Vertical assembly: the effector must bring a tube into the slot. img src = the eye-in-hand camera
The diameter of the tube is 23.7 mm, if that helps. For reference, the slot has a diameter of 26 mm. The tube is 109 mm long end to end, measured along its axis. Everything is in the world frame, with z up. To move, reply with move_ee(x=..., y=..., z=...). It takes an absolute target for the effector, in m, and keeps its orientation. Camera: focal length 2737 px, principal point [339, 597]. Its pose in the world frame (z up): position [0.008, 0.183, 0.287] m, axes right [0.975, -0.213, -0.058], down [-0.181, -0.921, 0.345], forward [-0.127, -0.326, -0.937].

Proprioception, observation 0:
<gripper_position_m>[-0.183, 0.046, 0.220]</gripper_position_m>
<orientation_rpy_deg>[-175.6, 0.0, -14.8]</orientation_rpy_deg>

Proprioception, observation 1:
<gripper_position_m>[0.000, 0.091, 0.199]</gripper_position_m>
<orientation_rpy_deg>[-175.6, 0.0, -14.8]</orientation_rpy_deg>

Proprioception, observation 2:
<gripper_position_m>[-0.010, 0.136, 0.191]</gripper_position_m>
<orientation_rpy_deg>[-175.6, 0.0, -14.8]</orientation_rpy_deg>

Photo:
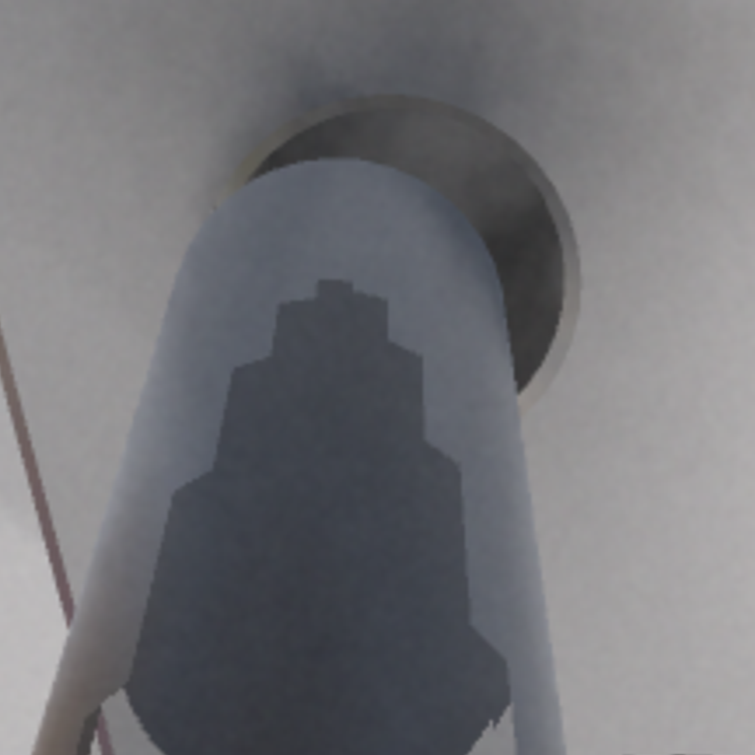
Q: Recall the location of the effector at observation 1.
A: [0.000, 0.091, 0.199]
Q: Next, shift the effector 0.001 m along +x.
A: move_ee(x=-0.009, y=0.136, z=0.191)
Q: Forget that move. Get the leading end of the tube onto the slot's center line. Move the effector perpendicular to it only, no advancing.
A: move_ee(x=-0.007, y=0.136, z=0.191)
